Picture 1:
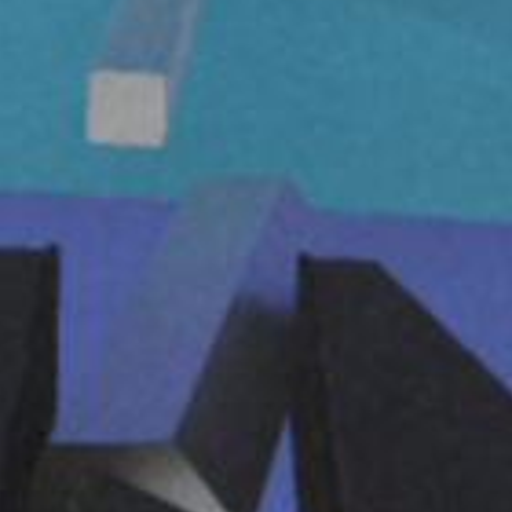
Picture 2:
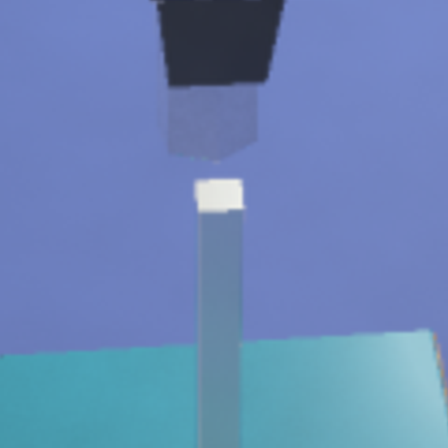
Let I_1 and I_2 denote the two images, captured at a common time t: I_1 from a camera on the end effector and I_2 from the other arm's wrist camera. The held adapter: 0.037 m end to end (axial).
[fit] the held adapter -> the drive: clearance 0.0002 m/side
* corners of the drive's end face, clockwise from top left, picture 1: [89, 70], [165, 75], [163, 146], [88, 141]
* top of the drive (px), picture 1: [126, 108]
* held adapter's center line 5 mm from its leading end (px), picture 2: [206, 102]

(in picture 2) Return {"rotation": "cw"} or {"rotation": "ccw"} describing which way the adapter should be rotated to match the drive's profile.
{"rotation": "ccw"}

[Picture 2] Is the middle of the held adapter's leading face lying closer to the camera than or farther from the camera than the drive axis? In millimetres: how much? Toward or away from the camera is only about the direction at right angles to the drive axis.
closer, 12 mm

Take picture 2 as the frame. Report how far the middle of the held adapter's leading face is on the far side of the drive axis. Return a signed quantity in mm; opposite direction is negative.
-12

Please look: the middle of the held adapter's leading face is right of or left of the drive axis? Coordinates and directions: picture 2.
left

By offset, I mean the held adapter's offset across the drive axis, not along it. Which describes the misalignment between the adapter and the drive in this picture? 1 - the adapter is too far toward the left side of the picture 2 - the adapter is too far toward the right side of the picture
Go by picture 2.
1

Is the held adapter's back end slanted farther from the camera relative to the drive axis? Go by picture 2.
yes

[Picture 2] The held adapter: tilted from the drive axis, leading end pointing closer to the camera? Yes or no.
yes
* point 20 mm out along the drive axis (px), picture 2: [220, 81]
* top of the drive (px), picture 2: [219, 194]
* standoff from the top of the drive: 20 mm
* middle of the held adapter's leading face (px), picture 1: [250, 248]
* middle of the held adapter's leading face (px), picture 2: [206, 135]
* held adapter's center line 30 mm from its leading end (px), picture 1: [154, 469]
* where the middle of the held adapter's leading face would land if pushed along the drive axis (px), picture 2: [206, 252]
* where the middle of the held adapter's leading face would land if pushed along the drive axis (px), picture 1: [262, 144]

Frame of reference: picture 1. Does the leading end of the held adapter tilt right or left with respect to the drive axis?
right

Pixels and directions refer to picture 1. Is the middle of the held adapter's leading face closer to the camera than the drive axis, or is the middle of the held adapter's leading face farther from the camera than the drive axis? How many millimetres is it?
farther, 1 mm

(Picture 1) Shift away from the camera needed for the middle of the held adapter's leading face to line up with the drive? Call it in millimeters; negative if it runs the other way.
-1
